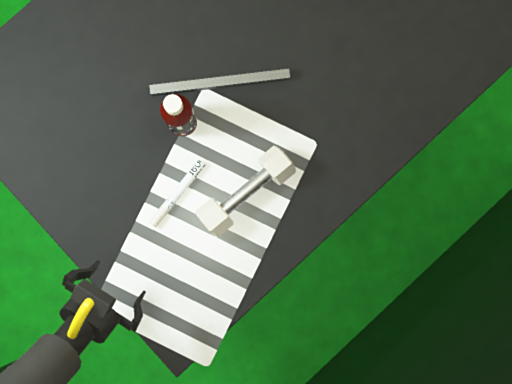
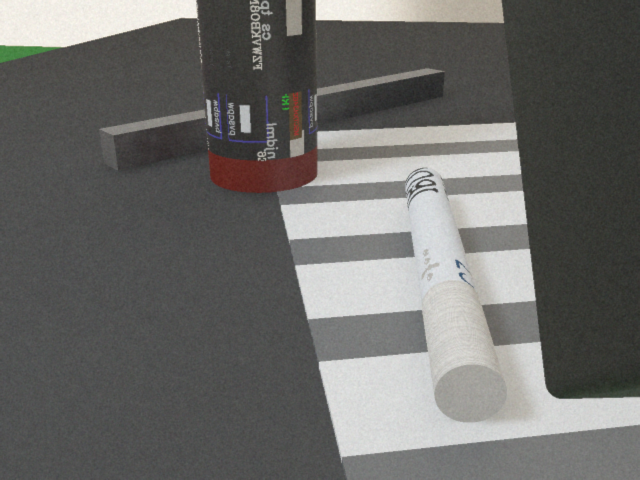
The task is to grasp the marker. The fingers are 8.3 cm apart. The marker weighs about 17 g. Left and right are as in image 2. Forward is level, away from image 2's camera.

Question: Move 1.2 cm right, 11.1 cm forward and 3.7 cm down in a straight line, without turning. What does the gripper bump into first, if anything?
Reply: Nothing
